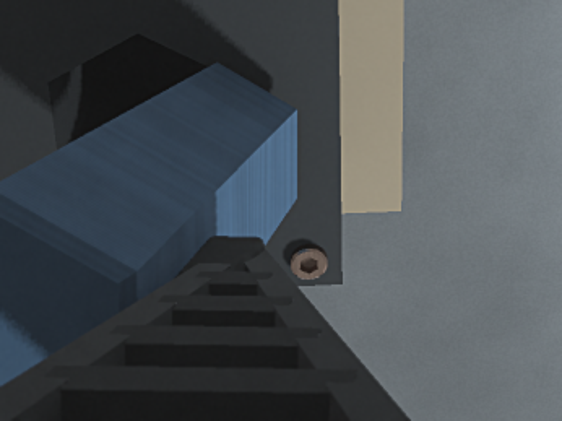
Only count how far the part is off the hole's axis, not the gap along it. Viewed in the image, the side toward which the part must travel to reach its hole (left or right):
Left

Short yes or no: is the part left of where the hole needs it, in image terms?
No

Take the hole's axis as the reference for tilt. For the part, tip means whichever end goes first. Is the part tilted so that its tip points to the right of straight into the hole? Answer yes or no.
yes

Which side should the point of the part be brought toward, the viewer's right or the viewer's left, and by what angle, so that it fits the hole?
The viewer's left, 12.4°

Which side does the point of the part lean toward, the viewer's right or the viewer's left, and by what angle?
The viewer's right, 12.4°

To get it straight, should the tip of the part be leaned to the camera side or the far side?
Lean it 13.8° to the camera side.

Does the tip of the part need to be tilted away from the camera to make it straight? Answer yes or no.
no

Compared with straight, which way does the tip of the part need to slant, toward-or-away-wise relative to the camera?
Toward the camera
